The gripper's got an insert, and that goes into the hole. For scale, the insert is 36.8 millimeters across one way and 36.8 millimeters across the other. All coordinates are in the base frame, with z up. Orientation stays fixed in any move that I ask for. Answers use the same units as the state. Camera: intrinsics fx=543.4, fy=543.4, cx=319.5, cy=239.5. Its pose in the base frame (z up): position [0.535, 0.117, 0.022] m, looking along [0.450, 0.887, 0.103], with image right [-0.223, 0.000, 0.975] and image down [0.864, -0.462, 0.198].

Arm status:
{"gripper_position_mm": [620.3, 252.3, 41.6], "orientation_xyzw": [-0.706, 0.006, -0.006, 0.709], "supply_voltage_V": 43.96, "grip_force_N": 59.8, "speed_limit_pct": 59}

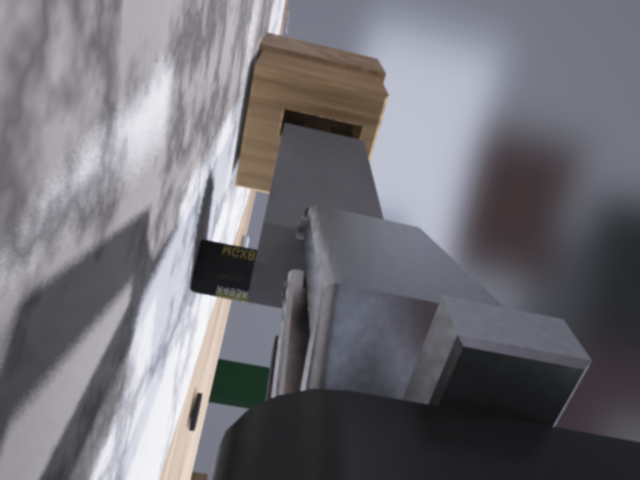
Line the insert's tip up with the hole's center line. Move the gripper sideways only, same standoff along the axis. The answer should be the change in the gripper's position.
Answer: [-0.3, 0.0, -0.5]
